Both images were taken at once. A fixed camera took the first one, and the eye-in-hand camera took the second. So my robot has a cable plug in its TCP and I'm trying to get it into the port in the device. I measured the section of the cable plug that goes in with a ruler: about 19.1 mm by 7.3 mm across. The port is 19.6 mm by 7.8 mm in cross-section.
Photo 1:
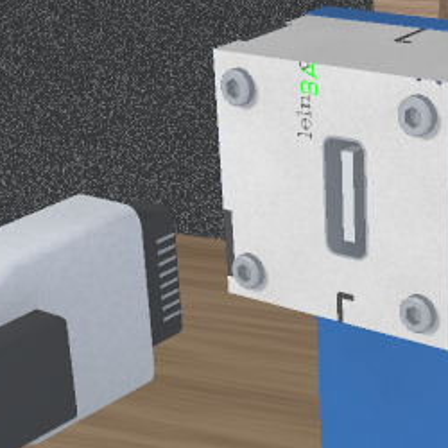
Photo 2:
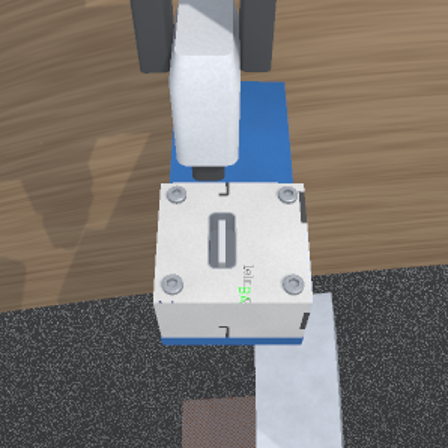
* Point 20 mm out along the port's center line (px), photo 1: (268, 237)
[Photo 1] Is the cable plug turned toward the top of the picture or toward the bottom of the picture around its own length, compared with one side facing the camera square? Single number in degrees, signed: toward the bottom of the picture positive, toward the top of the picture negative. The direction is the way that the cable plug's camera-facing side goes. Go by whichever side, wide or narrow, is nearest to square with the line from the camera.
30
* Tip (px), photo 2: (209, 149)
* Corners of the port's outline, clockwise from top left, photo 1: (324, 136), (363, 143), (366, 259), (327, 250)
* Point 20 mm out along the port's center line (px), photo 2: (221, 200)
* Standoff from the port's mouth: 47.5 mm
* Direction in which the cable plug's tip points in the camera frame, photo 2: [0.00, 0.36, 0.93]
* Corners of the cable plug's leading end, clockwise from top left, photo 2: (194, 120), (225, 120), (225, 181), (192, 181)
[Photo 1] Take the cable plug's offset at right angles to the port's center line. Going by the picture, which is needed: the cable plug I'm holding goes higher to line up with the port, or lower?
lower
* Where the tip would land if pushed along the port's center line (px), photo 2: (213, 254)
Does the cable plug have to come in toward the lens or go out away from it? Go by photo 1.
out
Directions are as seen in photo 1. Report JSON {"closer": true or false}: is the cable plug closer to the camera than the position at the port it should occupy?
{"closer": true}
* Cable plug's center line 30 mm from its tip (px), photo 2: (205, 50)
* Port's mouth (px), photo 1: (345, 198)
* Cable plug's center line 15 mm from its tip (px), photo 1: (85, 303)
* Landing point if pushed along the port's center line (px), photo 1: (358, 170)
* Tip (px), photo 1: (159, 266)
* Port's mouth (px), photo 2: (222, 239)
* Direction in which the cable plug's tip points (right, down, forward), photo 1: [0.66, -0.40, 0.64]
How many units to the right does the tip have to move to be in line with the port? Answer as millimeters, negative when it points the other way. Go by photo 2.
2.9
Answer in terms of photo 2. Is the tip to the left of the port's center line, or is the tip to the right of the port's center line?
Left
